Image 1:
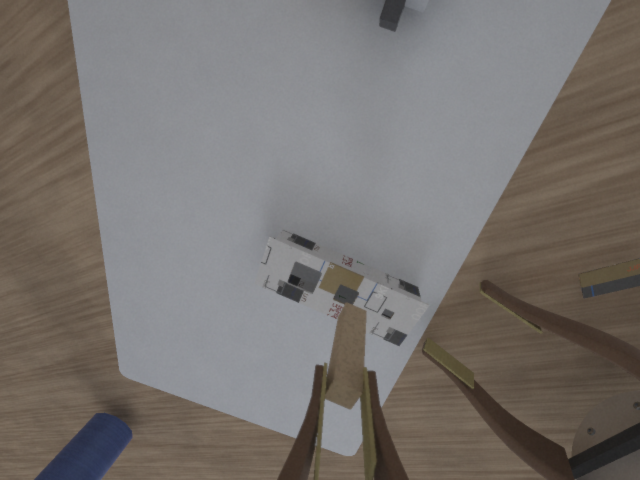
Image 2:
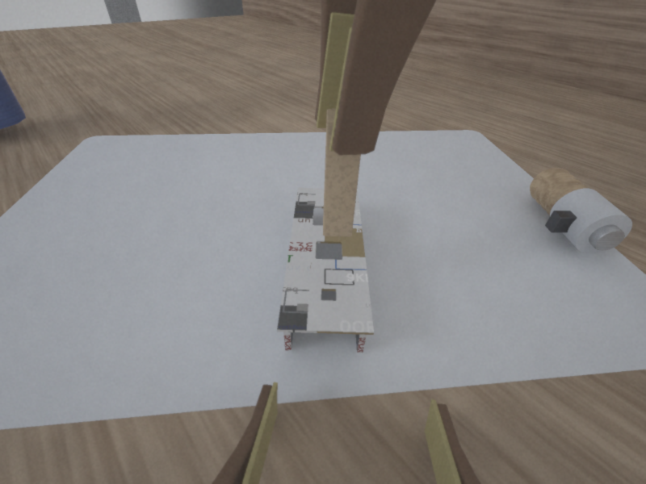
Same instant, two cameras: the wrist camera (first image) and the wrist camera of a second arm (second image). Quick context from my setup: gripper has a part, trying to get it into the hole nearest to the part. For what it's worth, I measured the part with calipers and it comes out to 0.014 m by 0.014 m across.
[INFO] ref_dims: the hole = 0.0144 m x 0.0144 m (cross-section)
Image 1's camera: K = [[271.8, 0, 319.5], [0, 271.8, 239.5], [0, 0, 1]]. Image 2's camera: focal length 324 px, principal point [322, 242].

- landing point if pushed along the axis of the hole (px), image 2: [335, 256]
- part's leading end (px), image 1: [352, 314]

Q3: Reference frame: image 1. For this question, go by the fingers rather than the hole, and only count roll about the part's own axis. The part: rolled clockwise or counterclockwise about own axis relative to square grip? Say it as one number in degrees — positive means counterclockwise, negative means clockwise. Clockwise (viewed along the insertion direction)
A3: -18
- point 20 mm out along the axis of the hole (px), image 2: [330, 220]
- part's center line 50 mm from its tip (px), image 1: [343, 385]

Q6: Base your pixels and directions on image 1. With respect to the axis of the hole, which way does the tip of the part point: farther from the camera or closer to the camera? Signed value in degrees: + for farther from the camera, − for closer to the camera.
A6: 0
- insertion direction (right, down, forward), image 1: [0.18, -0.41, 0.89]
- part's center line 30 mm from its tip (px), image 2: [340, 173]
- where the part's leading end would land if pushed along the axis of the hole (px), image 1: [354, 295]
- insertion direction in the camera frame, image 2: [-0.03, 0.76, 0.65]
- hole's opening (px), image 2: [329, 249]
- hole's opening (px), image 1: [345, 296]
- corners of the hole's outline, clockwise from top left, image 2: [316, 240], [341, 241], [342, 259], [315, 258]
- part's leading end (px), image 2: [337, 227]
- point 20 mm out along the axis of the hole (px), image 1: [342, 315]

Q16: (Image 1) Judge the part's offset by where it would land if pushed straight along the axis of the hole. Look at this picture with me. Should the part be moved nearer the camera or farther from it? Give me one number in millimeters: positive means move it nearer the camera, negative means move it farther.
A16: -1.6 mm
